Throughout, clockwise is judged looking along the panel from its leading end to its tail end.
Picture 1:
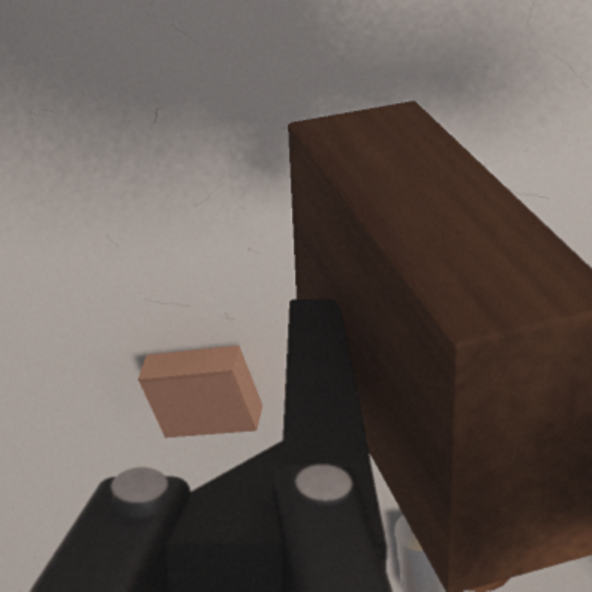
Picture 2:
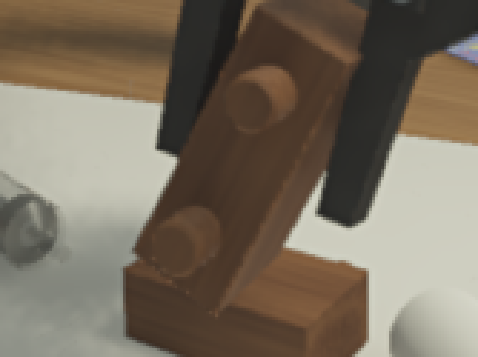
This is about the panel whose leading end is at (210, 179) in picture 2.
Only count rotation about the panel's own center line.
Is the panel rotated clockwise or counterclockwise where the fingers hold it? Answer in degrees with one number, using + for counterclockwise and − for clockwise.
-15
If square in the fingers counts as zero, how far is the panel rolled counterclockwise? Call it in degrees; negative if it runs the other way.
-15
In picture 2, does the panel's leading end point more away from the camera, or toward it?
toward
